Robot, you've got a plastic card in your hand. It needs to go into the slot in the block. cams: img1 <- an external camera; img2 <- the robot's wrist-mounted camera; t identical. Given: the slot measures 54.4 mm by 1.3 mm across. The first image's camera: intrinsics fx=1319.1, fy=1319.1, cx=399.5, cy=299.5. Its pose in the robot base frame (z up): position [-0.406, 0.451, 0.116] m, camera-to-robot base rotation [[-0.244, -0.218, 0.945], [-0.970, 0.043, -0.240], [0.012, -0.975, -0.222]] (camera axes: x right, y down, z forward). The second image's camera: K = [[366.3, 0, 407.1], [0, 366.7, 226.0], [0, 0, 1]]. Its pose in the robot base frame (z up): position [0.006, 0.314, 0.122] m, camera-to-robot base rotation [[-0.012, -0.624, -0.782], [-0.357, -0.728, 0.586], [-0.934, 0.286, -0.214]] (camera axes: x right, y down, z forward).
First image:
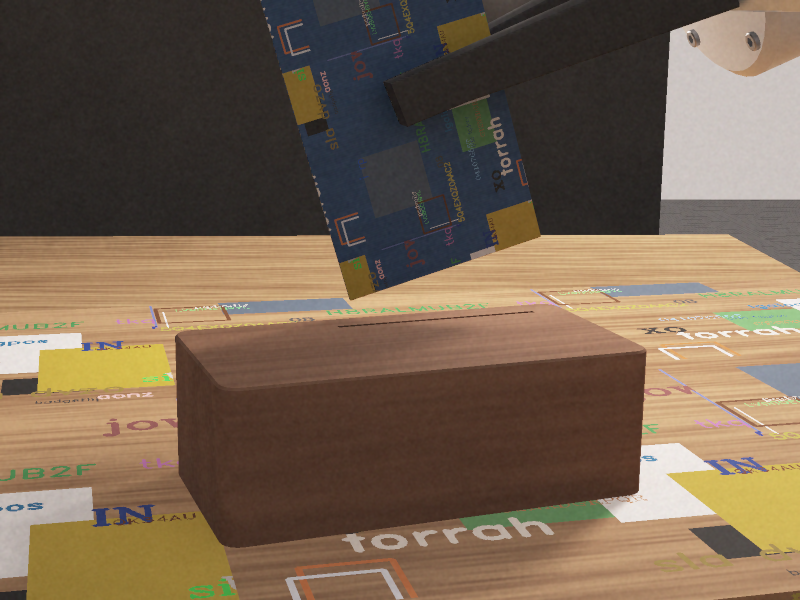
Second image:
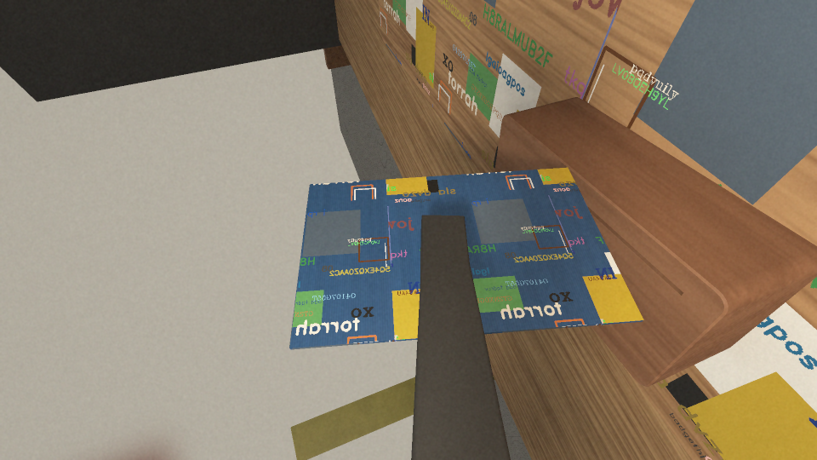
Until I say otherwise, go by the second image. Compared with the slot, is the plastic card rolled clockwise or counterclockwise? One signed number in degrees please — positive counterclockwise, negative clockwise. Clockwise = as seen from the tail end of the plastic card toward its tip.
-7

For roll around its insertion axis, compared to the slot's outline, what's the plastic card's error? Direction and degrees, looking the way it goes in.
Clockwise 7°

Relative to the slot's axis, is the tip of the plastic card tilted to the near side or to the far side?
Near side

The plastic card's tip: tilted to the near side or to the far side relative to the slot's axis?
Near side

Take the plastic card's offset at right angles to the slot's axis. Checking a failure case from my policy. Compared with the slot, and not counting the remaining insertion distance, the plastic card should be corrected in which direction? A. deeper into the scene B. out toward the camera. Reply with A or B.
A

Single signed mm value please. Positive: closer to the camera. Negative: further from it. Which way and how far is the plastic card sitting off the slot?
9.6
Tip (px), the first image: [446, 268]
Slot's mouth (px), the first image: [438, 319]
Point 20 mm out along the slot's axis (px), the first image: [439, 242]
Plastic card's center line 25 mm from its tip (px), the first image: [421, 178]
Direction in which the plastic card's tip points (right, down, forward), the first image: [0.26, 0.92, 0.29]
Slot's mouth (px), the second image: [609, 228]
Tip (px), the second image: [599, 232]
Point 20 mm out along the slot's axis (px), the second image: [557, 247]
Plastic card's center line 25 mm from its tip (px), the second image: [514, 238]
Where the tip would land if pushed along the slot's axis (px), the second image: [632, 221]
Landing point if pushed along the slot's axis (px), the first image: [445, 310]

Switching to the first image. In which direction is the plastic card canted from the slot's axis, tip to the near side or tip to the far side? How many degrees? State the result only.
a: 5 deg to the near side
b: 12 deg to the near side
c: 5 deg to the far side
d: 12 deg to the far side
c

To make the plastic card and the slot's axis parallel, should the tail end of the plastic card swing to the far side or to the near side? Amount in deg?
Far side, 5 deg
